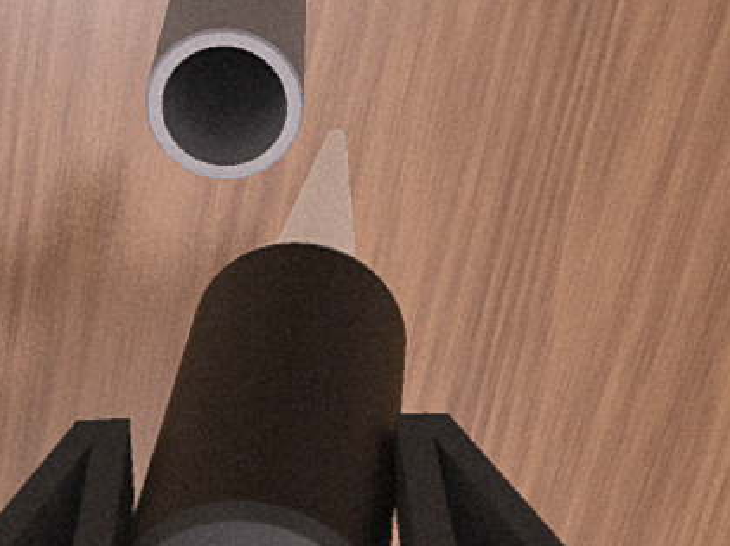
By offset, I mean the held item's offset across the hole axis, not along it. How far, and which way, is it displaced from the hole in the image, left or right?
13 mm right
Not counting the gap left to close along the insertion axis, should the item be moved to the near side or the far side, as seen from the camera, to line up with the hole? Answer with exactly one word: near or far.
near
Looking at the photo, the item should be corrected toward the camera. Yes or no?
Yes
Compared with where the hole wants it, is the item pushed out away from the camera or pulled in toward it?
Pushed out
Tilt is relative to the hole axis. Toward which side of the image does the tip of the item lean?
Right
